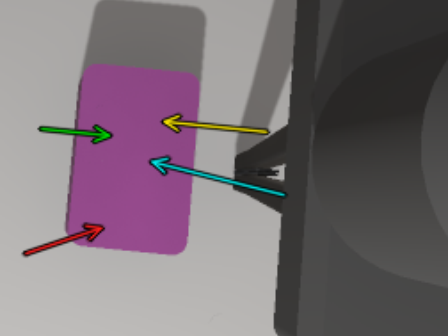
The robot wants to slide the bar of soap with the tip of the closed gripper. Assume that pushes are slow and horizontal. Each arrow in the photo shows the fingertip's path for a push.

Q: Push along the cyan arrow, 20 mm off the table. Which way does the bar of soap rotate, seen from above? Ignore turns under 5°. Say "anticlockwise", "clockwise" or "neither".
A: neither
